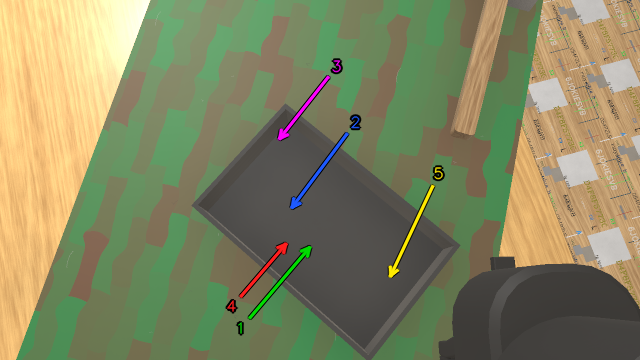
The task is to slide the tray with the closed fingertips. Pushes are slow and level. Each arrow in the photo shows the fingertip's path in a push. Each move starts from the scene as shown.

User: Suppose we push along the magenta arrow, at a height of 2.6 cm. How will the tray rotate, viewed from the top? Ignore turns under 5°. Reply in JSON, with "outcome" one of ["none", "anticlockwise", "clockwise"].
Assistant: {"outcome": "anticlockwise"}

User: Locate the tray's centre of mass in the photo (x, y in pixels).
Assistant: (324, 229)

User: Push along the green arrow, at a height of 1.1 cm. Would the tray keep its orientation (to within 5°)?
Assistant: Yes.
